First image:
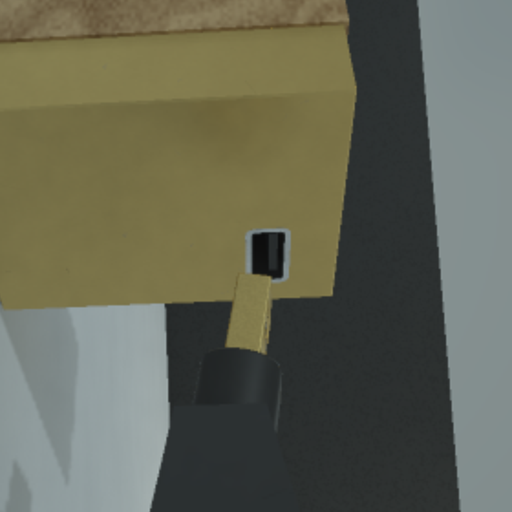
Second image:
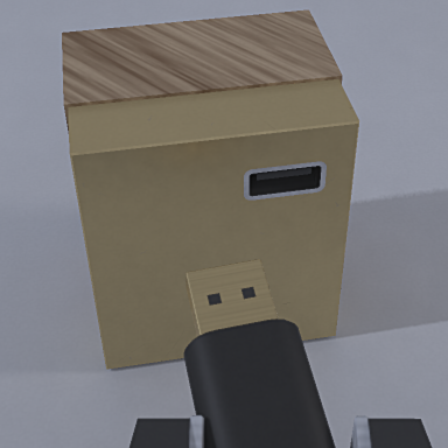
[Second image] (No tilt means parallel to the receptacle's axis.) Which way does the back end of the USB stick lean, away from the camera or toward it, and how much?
Away from the camera, 12 degrees.

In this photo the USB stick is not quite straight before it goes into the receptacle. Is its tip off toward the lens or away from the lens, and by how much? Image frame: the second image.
Toward the lens, 12°

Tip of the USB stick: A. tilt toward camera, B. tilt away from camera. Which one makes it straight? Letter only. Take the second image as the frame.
B

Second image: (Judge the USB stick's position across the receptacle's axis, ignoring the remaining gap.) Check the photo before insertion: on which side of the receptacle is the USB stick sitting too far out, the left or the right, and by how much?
The left, 14 mm
